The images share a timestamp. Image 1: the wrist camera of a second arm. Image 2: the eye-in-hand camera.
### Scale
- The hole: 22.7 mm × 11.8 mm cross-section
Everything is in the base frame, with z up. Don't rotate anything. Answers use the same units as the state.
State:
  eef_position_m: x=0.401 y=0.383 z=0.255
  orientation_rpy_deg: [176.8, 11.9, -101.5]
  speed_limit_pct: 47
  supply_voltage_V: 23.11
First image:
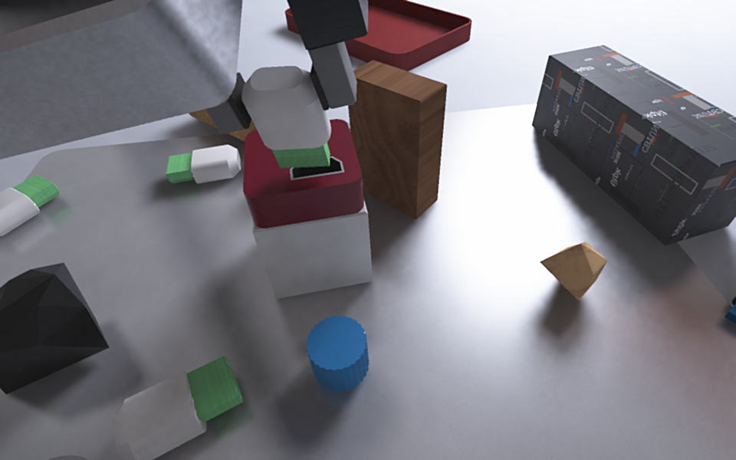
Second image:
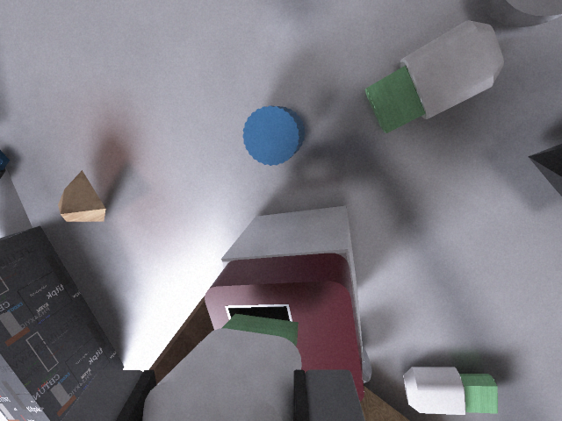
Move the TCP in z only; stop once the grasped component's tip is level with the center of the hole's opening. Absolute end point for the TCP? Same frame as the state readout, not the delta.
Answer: x=0.401 y=0.383 z=0.248
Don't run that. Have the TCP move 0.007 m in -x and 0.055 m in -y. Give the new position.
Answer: x=0.394 y=0.328 z=0.255
